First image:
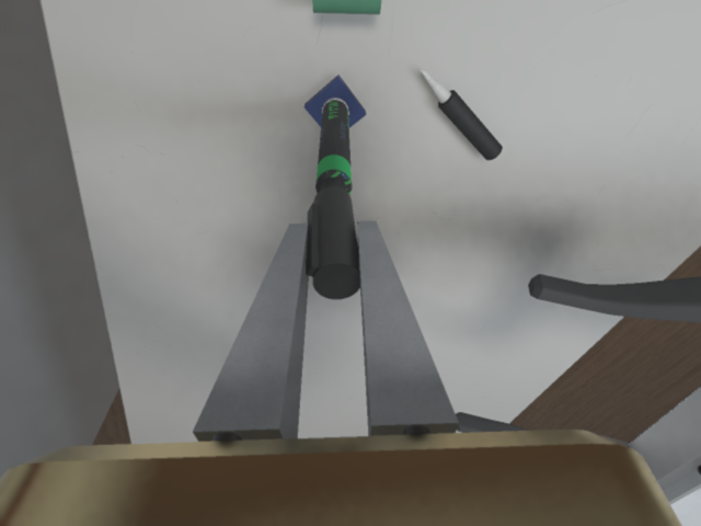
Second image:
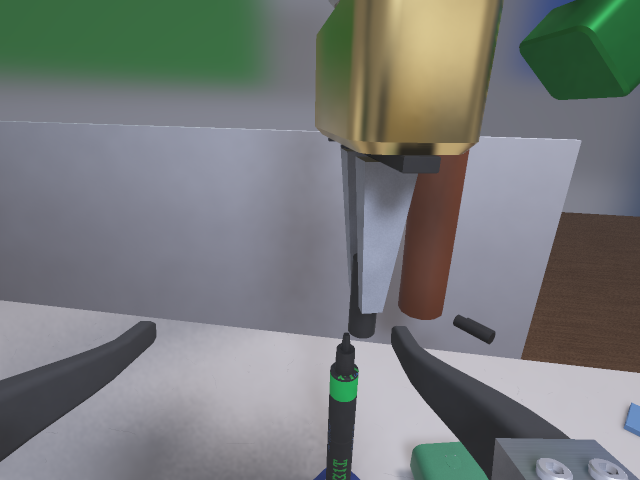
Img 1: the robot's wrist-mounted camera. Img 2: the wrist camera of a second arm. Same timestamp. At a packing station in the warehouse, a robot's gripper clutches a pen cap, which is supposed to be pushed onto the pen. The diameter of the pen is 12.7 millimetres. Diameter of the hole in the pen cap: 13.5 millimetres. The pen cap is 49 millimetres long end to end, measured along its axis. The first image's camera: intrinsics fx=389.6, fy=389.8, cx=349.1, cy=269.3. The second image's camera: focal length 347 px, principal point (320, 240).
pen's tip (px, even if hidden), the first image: (333, 218)
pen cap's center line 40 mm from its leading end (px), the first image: (336, 264)
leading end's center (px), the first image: (332, 203)
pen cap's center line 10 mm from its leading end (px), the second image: (362, 316)
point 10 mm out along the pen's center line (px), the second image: (347, 320)

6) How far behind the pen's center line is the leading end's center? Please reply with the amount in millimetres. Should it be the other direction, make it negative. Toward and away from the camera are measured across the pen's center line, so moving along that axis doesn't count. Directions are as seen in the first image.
-9.0
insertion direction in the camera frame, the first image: [-0.02, -0.66, 0.75]
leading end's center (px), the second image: (361, 330)
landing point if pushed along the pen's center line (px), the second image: (361, 333)
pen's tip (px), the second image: (346, 334)
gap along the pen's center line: 2.5 mm
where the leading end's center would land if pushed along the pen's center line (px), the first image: (332, 200)

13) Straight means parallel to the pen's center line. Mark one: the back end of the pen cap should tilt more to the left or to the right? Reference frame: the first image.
left

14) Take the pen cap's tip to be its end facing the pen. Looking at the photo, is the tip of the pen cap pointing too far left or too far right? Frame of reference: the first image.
It's pointing too far left.
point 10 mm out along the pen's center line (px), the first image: (332, 231)
